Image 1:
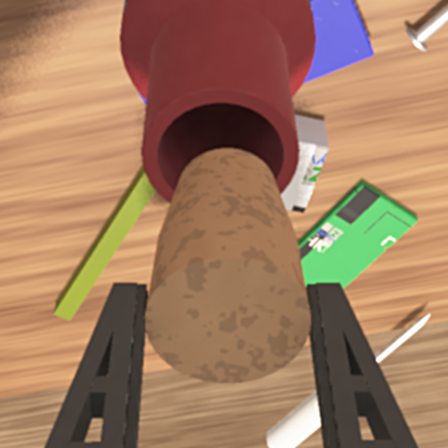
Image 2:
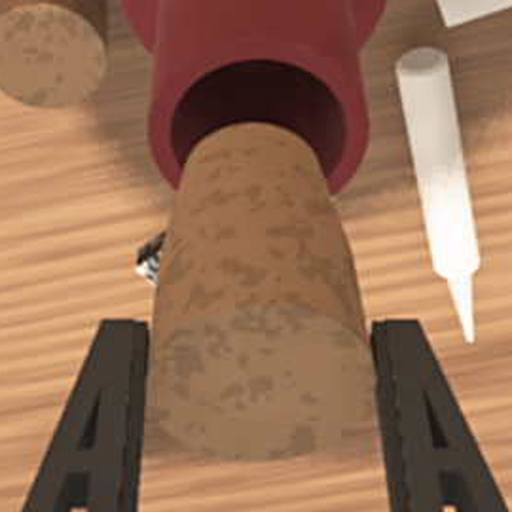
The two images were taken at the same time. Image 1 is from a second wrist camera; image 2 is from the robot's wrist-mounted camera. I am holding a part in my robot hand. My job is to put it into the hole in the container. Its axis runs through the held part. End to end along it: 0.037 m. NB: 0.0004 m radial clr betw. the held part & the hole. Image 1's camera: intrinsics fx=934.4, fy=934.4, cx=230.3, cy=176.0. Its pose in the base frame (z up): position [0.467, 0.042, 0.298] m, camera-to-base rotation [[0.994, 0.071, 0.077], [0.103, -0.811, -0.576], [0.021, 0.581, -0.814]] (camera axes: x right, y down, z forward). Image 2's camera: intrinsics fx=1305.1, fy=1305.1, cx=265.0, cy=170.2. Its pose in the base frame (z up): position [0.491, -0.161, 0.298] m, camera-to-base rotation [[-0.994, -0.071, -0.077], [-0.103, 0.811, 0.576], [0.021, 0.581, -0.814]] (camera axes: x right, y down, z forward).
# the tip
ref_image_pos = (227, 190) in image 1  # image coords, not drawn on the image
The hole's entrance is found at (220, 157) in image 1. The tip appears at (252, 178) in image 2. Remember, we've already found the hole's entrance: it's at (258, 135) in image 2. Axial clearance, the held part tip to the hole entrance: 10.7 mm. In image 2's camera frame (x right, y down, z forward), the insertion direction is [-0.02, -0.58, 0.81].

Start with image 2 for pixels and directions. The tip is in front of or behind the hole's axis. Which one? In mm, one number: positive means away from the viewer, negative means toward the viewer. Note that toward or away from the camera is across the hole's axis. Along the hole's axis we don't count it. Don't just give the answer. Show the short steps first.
Image 2: tip at (252, 178), hole at (258, 135)
Image 1: tip at (227, 190), hole at (220, 157)
Let g be the gap along the axis, d the offset away from image 2's camera, and s the offset to the right in image 2
s ≈ -1.1 mm
In image 2 it looks 5.7 mm out along the axis: 0.56 g + 0.83 d = 5.7
In image 1 it looks 6.3 mm out along the axis: 0.56 g - 0.83 d = 6.3
Solving: g = 10.7 mm, d = -0.4 mm
Answer: -0.4
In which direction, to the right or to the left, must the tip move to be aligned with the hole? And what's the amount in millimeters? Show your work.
Tip at (252, 178), hole at (258, 135)
Gap along the axis ≈ 10.7 mm
Pushed straight in, it lands at (251, 133)
Its miss has a component of 7.6 px to the left
Scale that way ≈ 7.17 px/mm
Offset = 7.6 / 7.17 = 1.1 mm
Answer: right, 1.1 mm
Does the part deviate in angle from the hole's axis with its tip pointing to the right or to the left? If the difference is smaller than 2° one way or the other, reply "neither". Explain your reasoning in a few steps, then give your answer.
Tip at (252, 178)
30 mm back along its center line: (259, 342)
If it were straight, that would be at (255, 333)
The difference has a component of 3.6 px to the right
At about 8.74 px/mm, that's 3.6 / 8.74 = 0.4 mm
Its tail end leans asin(0.4 / 30) = 1° that way, so its tip points to the left
Answer: neither
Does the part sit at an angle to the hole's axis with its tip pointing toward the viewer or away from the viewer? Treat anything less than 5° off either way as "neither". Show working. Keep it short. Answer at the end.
Tip at (252, 178)
30 mm back along its center line: (259, 342)
If it were straight, that would be at (255, 333)
The difference has a component of 9.7 px away from the viewer
At about 6.46 px/mm, that's 9.7 / 6.46 = 1.5 mm
Its tail end leans asin(1.5 / 30) = 3° that way, so its tip points toward the viewer
Answer: neither
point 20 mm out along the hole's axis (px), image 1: (222, 220)
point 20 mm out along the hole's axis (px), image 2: (261, 223)
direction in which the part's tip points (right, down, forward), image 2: [-0.04, -0.62, 0.78]
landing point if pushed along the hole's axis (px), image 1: (226, 158)
